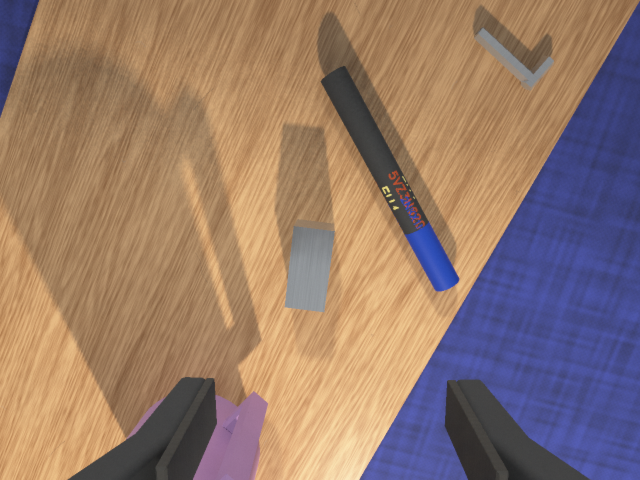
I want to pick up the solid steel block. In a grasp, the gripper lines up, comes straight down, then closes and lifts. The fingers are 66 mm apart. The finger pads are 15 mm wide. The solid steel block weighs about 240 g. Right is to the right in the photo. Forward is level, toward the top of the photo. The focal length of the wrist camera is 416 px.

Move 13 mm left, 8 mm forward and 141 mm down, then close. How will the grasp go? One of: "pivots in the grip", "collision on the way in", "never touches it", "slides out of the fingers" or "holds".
holds

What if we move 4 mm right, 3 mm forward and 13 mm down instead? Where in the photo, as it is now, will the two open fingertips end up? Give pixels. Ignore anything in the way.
[239, 368] and [447, 370]

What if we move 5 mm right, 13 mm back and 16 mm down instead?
[246, 408] and [445, 410]

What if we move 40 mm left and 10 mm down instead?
[99, 381] and [309, 383]
